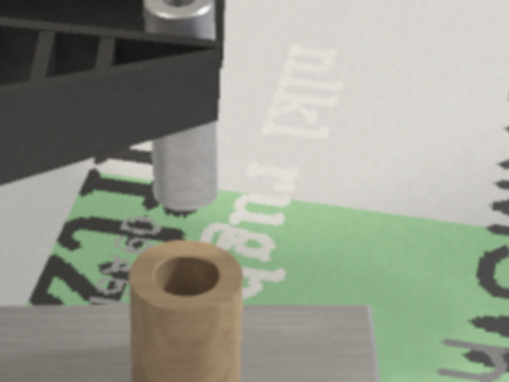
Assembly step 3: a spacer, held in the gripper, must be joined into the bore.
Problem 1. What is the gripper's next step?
It's lined up and straight, so slide it straight in.
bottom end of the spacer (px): (186, 191)
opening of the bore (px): (186, 275)
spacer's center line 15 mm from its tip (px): (182, 89)
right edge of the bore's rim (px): (218, 275)
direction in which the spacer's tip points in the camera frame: [0.02, 0.75, 0.66]
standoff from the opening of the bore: 13 mm
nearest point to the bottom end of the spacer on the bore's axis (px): (186, 191)
